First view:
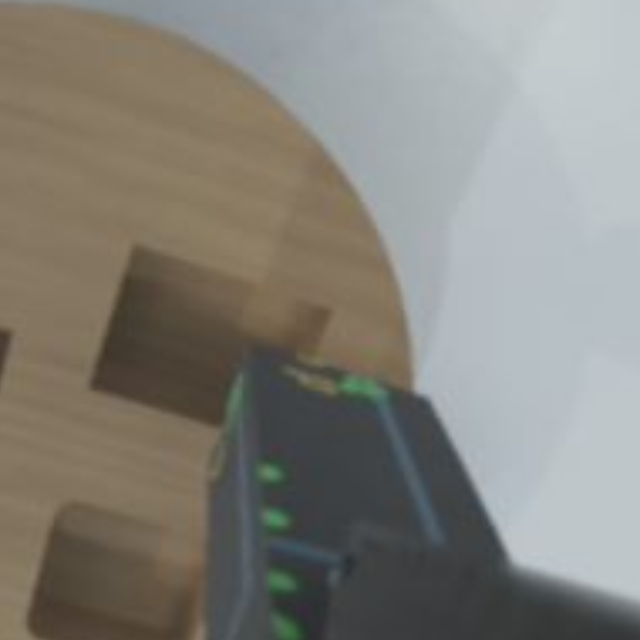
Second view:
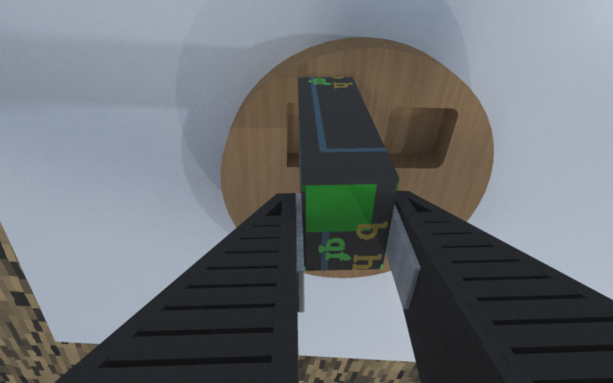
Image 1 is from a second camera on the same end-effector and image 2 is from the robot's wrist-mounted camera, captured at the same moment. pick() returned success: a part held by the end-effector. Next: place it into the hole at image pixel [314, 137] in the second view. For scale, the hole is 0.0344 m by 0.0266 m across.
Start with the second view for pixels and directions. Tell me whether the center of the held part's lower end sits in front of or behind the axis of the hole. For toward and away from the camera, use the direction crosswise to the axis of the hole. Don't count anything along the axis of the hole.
in front
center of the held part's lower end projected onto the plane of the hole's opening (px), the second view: x=321, y=99
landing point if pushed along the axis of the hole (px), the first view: x=309, y=395
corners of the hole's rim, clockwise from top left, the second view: x=287, y=102, x=345, y=104, x=338, y=168, x=286, y=167
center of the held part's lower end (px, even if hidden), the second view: x=323, y=111
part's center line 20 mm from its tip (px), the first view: x=330, y=484
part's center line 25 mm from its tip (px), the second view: x=329, y=138
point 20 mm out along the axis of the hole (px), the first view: x=206, y=390
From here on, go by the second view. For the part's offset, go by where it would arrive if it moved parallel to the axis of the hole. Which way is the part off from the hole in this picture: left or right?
right
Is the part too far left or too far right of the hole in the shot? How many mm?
Right, 6.1 mm
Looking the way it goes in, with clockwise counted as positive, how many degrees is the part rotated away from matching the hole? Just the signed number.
-2.4
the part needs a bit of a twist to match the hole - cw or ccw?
cw
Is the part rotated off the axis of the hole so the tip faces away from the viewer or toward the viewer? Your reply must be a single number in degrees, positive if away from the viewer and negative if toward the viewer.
0.0
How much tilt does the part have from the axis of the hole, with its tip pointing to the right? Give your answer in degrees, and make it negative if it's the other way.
0.1
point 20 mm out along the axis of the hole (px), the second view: x=316, y=157
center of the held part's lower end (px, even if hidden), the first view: x=317, y=428
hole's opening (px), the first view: x=207, y=348
